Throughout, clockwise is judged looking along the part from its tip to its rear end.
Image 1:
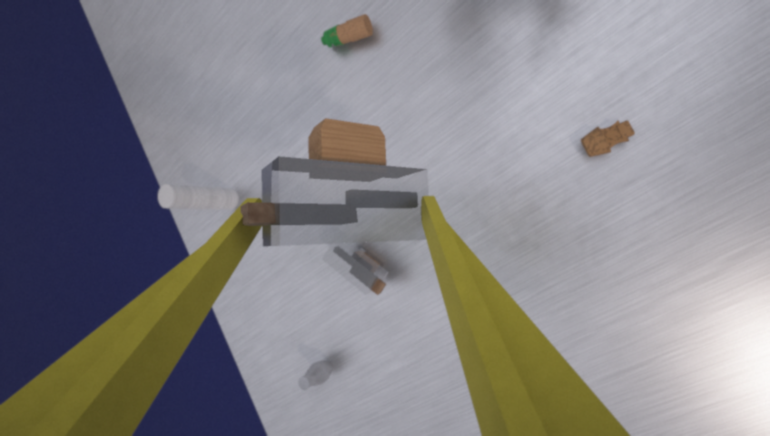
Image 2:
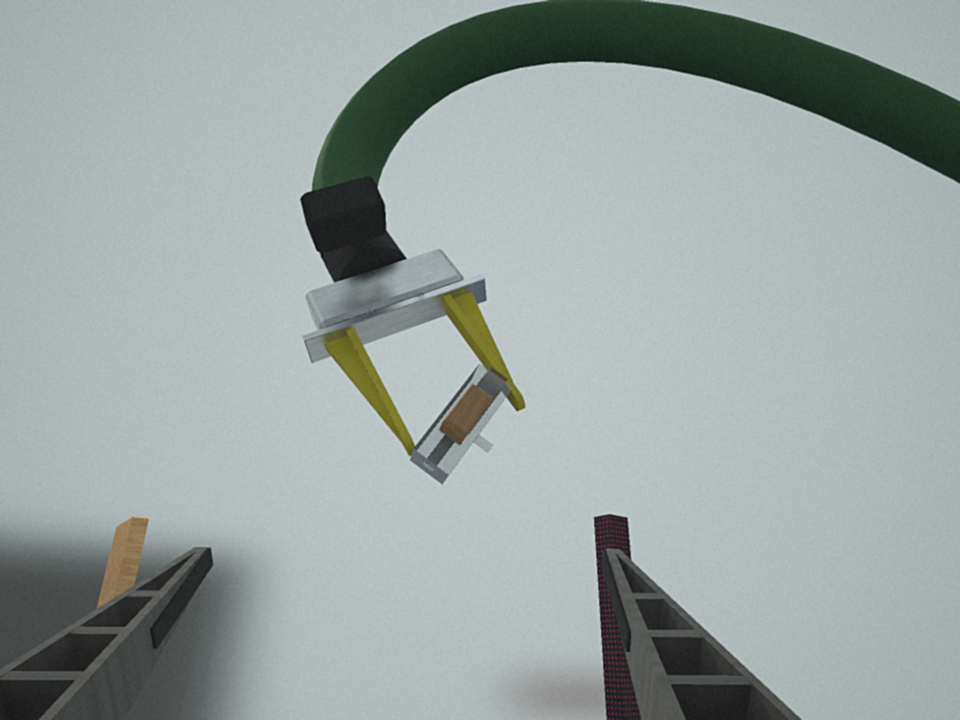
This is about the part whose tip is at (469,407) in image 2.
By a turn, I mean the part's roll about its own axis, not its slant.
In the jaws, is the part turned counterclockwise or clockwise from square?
counterclockwise

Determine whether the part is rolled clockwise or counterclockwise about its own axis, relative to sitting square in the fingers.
counterclockwise
